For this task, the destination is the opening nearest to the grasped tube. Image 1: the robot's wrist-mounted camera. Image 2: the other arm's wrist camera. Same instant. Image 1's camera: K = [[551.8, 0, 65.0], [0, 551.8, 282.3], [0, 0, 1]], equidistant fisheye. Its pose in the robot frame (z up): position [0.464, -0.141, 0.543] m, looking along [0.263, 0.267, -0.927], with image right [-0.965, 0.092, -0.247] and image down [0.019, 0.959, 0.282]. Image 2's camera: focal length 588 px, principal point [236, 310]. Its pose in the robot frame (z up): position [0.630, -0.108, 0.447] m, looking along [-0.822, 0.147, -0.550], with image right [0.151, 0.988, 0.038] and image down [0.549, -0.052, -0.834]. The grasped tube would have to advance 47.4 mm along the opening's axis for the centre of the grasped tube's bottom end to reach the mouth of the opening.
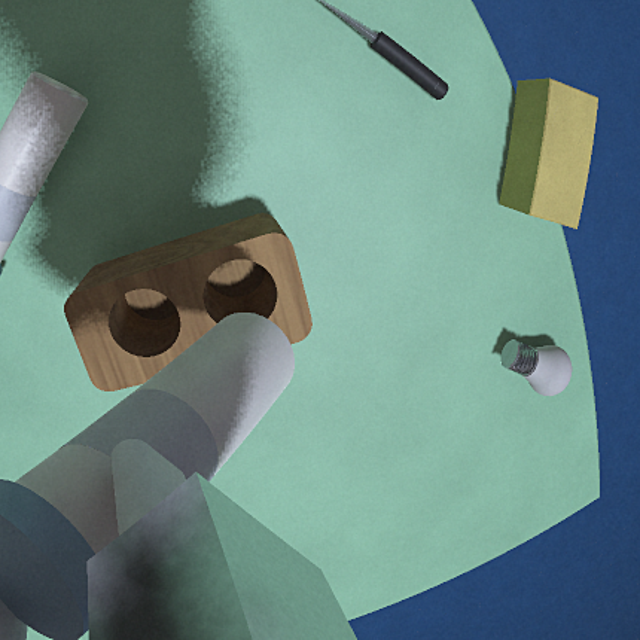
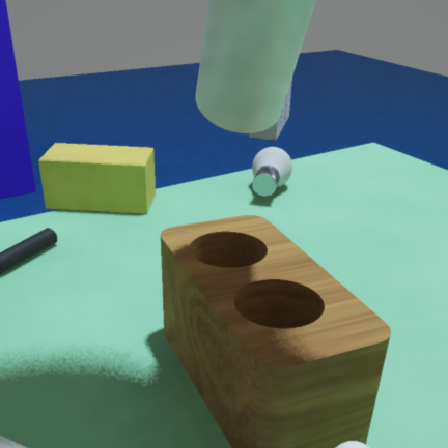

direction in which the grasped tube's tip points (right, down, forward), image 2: [-0.17, 0.48, 0.86]
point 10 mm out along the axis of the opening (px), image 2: [229, 221]
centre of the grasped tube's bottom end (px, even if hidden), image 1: [252, 354]
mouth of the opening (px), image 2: [228, 248]
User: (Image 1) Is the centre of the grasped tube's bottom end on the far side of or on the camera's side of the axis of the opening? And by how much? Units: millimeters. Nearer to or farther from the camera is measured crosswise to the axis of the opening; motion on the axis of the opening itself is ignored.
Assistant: far side, 2 mm
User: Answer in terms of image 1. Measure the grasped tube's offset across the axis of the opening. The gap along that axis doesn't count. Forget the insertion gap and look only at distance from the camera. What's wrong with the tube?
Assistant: Too far from the camera.
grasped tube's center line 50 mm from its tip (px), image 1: [150, 455]
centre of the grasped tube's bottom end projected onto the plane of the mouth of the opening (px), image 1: [243, 300]
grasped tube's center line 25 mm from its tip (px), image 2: [255, 28]
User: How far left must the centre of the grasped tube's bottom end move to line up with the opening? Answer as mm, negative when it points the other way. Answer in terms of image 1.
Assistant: 1
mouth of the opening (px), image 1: [240, 296]
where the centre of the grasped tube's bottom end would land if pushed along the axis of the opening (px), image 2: [232, 246]
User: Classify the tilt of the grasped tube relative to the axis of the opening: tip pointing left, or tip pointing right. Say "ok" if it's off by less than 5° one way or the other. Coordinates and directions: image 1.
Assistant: right
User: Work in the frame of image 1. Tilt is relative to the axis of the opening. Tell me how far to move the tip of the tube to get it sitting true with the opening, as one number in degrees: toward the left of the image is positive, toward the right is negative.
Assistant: 28.3°
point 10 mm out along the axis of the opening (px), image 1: [242, 305]
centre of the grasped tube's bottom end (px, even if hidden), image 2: [238, 104]
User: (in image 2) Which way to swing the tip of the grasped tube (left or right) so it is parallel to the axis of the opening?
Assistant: right
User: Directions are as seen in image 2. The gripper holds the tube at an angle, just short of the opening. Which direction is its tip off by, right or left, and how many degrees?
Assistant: Left, 8.3 degrees
